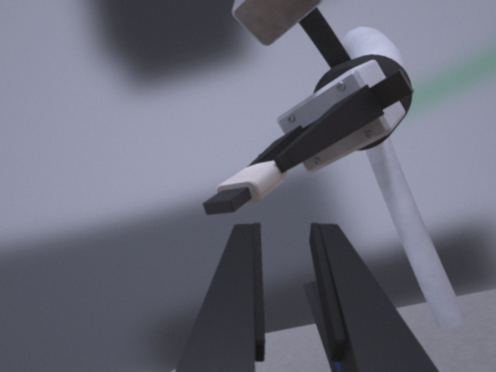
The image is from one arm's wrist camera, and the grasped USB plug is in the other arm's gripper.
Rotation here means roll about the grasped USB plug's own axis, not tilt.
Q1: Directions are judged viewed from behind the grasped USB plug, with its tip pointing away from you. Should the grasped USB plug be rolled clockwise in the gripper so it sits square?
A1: Yes
